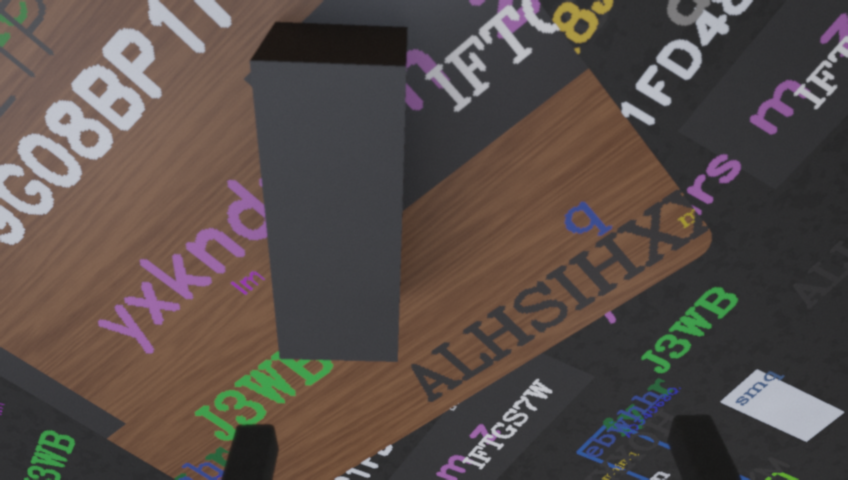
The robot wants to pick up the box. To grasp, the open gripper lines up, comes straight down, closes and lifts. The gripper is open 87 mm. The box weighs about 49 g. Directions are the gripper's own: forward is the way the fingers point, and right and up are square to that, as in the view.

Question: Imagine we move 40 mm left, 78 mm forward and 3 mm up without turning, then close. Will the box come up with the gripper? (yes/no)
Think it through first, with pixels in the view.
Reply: Open fingertips: (192, 237) and (466, 231)
Their height above the table: 44 mm
Way in: clear.
Between the pads: nothing. They close 3 mm short of it.
Answer: no

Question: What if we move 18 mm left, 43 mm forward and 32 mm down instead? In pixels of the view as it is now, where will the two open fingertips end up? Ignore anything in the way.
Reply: (255, 398) and (544, 392)

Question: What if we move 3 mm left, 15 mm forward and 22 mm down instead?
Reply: (286, 447) and (623, 440)

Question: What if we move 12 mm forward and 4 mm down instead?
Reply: (286, 410) and (649, 402)

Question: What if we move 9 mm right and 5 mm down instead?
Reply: (317, 449) and (703, 441)

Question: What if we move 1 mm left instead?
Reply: (273, 436) and (666, 428)

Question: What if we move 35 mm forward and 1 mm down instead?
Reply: (300, 336) and (626, 329)
